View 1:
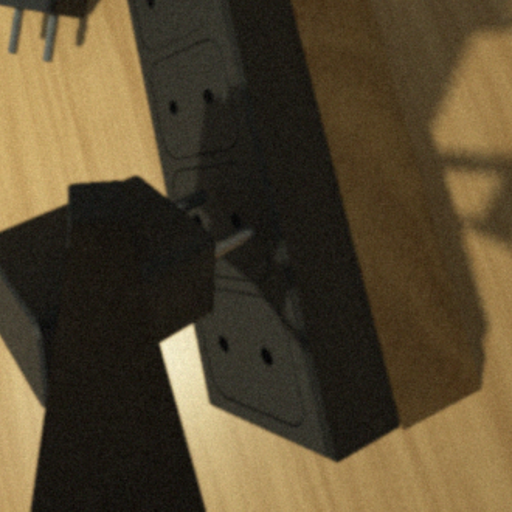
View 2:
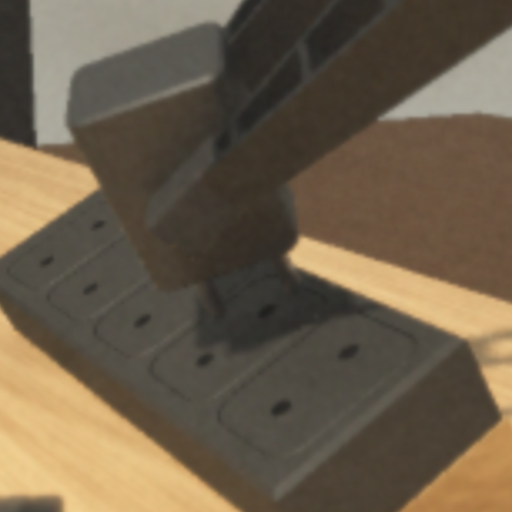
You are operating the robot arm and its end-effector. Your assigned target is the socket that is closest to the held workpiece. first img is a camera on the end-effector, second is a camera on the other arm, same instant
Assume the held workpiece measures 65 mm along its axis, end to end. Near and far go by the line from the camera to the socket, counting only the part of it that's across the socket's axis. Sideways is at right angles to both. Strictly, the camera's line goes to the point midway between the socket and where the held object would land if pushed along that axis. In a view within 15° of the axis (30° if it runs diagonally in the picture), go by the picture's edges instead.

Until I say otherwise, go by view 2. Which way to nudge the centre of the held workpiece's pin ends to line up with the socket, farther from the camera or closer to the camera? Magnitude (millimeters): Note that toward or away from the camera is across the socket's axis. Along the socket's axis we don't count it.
closer, 5.4 mm

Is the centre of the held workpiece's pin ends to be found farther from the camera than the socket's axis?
yes

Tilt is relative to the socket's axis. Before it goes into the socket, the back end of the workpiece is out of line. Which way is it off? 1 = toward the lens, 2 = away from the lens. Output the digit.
1

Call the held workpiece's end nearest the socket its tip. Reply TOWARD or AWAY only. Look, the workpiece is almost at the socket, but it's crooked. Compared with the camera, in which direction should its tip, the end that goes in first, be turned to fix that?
TOWARD

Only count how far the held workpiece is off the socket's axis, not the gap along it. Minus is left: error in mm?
8.0 mm

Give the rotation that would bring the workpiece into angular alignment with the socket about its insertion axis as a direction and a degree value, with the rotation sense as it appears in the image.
anticlockwise 33 deg

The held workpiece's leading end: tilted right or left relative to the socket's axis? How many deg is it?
left, 2°

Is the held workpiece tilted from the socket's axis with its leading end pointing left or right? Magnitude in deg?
left, 2°

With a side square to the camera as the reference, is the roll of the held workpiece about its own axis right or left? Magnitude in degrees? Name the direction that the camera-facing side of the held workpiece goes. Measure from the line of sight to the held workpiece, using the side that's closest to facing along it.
left, 13°

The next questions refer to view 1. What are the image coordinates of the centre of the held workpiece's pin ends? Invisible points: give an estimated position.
(227, 212)

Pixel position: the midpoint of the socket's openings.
(215, 221)

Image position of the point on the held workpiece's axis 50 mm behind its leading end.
(68, 291)

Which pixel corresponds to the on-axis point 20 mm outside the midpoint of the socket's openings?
(157, 237)

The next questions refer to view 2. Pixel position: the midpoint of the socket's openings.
(236, 335)

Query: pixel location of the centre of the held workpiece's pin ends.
(256, 301)

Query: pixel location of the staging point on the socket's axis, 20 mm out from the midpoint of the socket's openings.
(196, 267)

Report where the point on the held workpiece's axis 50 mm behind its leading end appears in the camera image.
(172, 130)

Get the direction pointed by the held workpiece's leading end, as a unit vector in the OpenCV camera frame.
[0.30, 0.72, 0.63]

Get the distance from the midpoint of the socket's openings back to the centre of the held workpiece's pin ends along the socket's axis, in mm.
2.1 mm

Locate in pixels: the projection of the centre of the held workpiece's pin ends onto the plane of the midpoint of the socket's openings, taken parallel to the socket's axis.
(260, 308)

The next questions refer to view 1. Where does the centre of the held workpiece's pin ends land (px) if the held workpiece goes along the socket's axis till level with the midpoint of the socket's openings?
(233, 210)
